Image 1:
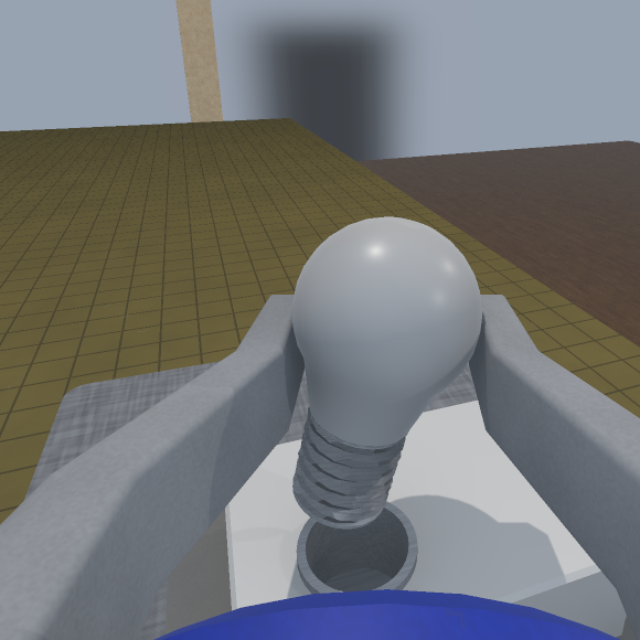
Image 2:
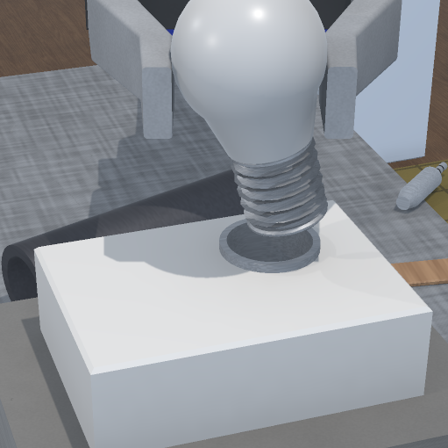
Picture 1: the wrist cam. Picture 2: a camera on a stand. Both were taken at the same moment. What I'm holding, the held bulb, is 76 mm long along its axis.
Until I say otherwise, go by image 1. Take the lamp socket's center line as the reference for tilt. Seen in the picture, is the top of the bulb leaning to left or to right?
right
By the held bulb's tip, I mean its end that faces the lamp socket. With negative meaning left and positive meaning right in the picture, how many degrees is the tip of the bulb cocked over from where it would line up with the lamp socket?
-14°
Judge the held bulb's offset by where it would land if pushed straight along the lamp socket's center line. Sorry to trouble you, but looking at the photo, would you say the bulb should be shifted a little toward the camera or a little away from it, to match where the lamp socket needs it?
toward
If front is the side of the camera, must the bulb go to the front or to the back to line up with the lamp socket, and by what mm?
To the front, 6.2 mm.
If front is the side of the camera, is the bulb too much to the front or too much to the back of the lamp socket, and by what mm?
Too much to the back, 6.2 mm.
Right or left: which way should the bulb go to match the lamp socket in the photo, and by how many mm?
Right, 4.3 mm
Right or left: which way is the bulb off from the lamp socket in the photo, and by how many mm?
Left, 4.3 mm
